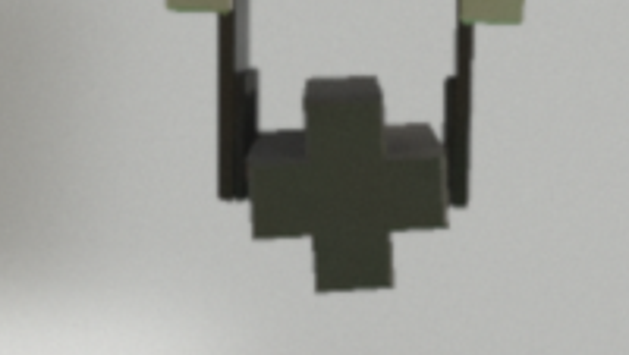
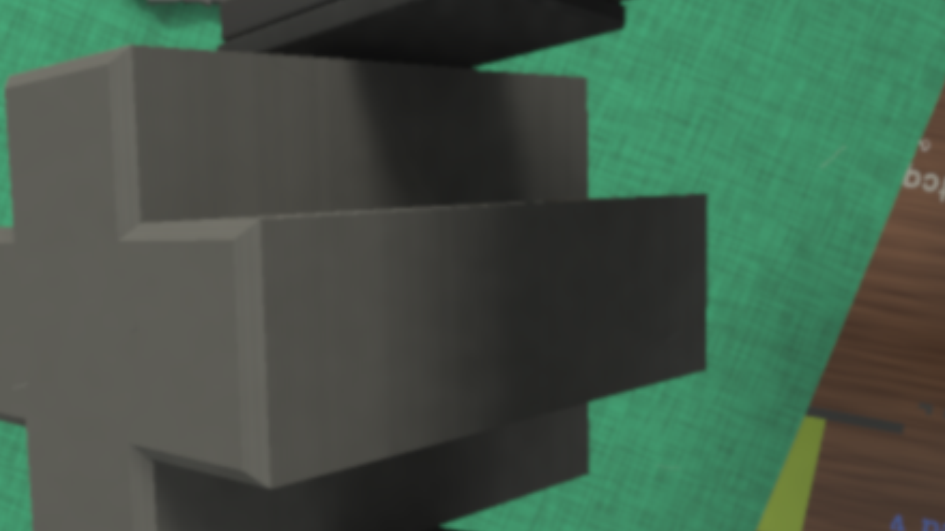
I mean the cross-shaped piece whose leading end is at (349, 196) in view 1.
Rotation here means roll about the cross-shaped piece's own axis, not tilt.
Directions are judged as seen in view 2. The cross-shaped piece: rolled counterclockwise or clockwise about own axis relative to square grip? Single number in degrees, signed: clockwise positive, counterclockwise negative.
4
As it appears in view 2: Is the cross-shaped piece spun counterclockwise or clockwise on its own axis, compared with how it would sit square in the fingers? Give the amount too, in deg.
clockwise, 4 degrees
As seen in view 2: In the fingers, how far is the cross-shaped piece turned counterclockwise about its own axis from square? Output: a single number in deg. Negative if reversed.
-4
